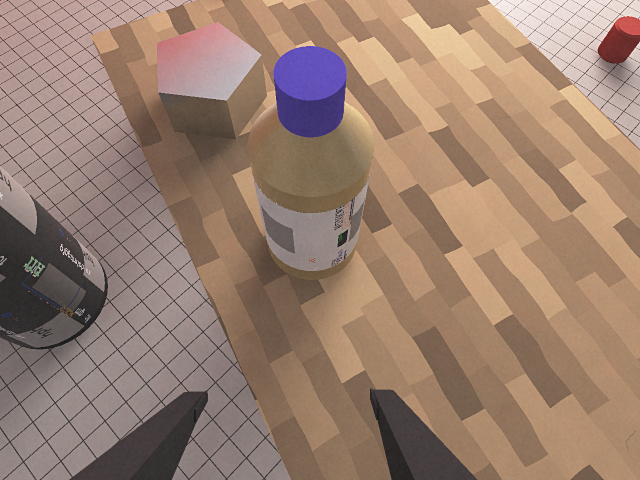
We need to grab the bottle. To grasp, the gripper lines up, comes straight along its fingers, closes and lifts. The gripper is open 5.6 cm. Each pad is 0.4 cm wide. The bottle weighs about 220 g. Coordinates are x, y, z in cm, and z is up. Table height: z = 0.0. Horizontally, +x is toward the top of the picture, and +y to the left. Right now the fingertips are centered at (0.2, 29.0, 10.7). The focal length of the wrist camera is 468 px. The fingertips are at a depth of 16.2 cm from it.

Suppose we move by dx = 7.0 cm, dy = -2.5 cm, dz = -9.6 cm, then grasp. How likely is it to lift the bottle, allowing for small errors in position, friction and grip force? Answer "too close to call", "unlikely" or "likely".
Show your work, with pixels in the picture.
Open fingertips: (295, 295) and (389, 294)
Their height above the table: 1.0 cm
Way in: clear.
Between the pads: nothing. They close 1.4 cm to the side of it.
Answer: unlikely

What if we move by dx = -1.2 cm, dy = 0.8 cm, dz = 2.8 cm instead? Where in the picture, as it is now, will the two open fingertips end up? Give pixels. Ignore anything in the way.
(154, 427) and (355, 424)

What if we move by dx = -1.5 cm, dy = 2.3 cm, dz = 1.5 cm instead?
(114, 439) and (300, 437)
